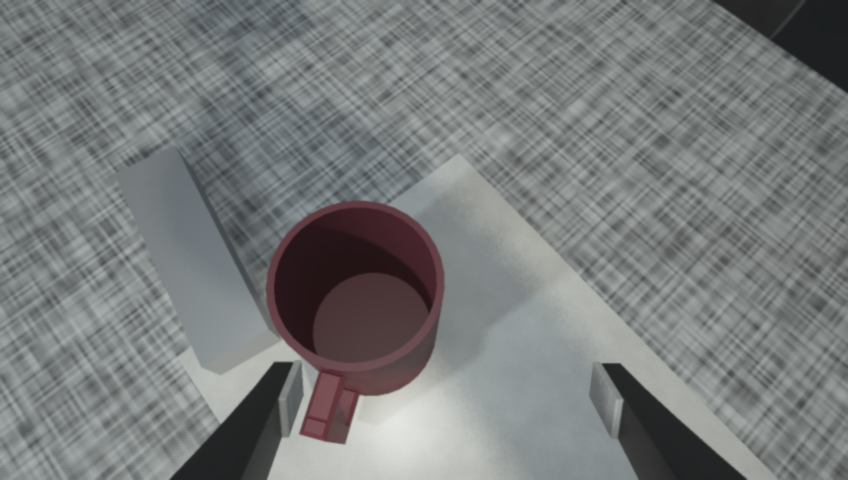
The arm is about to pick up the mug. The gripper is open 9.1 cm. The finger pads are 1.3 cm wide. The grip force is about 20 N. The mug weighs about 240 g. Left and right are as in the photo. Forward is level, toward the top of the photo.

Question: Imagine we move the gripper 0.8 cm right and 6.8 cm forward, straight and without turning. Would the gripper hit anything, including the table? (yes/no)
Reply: no

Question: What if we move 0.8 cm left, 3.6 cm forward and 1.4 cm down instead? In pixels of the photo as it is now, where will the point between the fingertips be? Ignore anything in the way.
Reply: (421, 282)

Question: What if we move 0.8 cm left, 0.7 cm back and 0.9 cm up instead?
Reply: (423, 398)

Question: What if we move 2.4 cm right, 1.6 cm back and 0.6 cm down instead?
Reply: (522, 432)

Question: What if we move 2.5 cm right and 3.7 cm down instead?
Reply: (506, 391)
